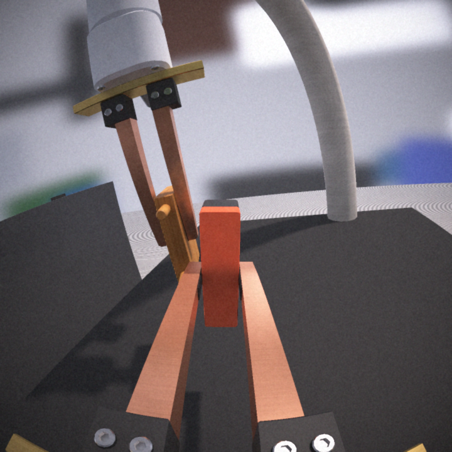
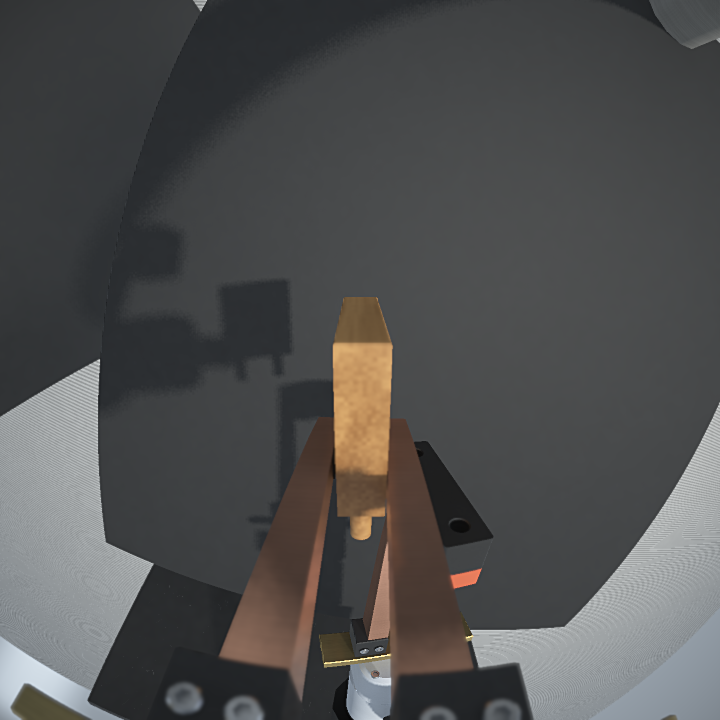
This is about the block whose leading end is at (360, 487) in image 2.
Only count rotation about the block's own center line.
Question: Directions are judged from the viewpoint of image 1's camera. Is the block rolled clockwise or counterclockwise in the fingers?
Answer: Clockwise
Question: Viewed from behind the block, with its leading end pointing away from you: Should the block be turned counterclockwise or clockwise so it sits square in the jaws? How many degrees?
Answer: Clockwise, 2 degrees
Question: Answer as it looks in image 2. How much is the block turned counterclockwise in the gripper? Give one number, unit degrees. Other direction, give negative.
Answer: 2
